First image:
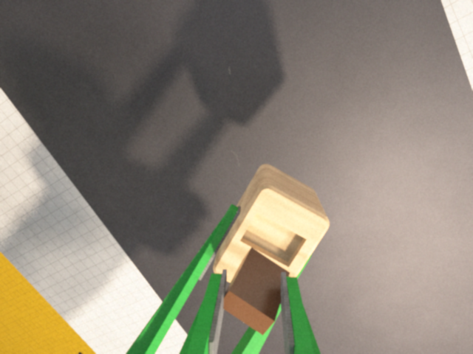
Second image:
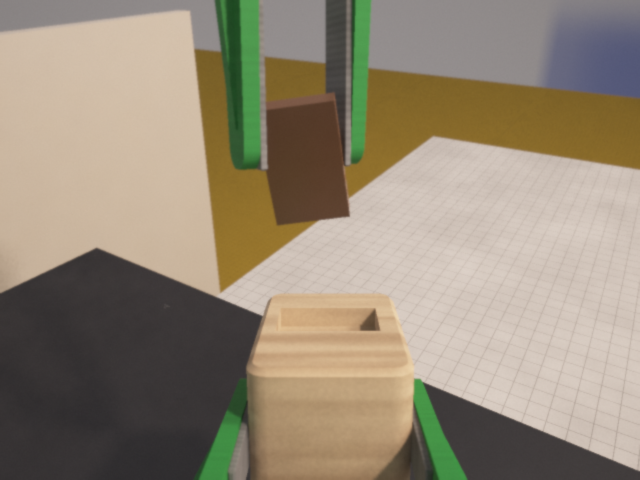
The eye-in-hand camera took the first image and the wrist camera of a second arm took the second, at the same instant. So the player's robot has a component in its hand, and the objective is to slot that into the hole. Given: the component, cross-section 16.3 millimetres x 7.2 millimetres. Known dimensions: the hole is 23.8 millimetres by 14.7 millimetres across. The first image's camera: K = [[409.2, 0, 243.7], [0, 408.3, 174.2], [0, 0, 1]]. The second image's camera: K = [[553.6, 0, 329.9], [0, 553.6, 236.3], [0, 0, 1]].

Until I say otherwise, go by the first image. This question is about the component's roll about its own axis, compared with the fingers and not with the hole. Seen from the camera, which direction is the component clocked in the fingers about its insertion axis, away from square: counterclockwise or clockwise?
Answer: clockwise
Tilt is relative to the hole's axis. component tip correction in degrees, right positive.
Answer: -14.2
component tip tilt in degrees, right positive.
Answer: 14.2
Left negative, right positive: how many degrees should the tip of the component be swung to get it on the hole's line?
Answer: -14.2°
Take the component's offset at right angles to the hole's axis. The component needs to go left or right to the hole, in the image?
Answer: Right
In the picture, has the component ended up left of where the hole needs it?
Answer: Yes
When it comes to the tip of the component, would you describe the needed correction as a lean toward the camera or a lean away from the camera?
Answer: Away
